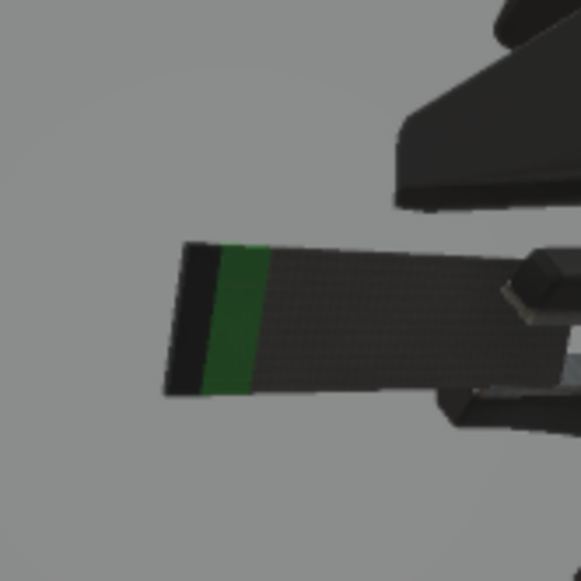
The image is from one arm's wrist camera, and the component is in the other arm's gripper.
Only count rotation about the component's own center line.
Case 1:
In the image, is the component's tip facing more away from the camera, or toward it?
Toward

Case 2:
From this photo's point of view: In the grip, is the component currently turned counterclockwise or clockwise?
Counterclockwise

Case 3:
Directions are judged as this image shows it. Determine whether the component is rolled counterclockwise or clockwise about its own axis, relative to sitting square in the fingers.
Counterclockwise

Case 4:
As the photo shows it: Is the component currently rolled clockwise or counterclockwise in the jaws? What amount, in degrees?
Counterclockwise, 29°
